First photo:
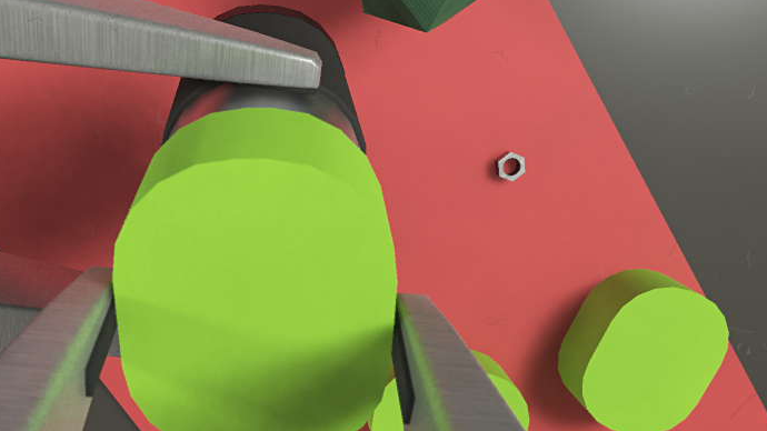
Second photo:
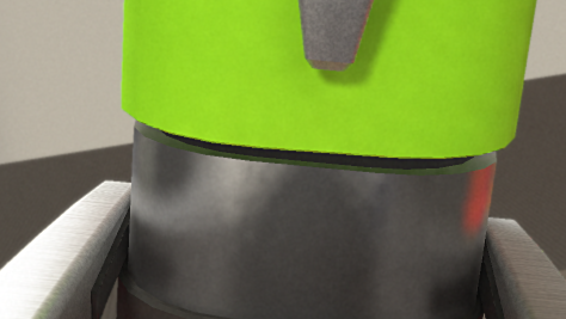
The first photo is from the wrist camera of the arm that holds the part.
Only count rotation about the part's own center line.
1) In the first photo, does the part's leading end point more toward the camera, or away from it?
away
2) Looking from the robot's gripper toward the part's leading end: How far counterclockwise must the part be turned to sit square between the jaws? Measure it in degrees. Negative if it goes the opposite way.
-5
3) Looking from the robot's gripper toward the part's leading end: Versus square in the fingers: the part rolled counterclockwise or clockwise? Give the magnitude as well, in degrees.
counterclockwise, 5°
